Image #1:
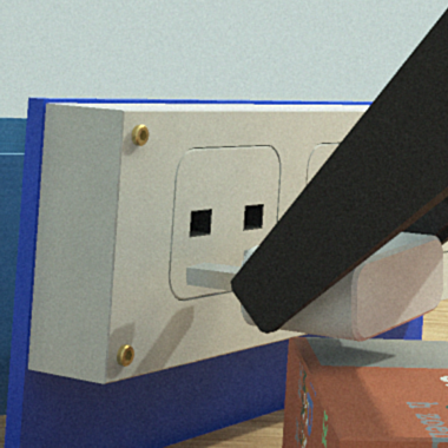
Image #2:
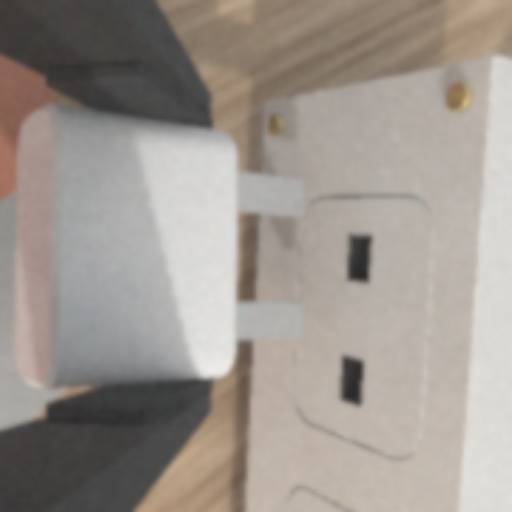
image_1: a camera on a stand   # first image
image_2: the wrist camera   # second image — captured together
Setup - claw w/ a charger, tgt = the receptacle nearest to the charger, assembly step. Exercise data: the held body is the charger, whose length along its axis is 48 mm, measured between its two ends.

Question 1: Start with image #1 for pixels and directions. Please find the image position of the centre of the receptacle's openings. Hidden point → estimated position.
[227, 219]
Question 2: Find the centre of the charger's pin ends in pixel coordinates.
[222, 264]
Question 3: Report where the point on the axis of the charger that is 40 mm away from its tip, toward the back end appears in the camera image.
[370, 282]
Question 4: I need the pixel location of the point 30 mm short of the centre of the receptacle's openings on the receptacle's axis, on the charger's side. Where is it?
[334, 233]
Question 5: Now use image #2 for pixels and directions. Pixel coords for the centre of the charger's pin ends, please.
[299, 259]
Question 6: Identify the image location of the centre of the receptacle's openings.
[355, 319]
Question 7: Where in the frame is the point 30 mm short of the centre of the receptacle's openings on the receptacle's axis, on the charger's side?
[208, 326]
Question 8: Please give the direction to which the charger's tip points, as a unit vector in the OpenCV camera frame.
[0.80, 0.01, 0.60]
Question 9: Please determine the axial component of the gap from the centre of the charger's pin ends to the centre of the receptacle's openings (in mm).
6.4 mm
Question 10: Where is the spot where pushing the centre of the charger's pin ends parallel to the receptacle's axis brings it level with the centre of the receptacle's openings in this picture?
[326, 259]
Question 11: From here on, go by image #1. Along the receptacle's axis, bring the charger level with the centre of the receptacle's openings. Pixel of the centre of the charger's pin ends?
[200, 261]
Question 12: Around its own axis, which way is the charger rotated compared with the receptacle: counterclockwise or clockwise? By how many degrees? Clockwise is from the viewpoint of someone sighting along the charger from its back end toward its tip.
counterclockwise, 5.3°
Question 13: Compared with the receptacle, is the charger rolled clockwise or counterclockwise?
counterclockwise
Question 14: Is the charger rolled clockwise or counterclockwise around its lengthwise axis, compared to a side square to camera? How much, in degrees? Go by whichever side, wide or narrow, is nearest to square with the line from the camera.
counterclockwise, 14.4°
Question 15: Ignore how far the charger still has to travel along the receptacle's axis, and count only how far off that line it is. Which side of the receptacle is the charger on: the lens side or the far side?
the lens side
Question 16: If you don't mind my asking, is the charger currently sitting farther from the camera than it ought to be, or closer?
closer
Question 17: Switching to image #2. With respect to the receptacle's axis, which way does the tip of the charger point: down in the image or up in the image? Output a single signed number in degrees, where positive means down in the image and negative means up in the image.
0.9
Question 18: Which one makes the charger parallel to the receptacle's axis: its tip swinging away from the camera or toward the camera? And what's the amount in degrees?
toward, 1.1°
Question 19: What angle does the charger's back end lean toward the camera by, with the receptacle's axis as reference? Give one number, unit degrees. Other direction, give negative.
1.1
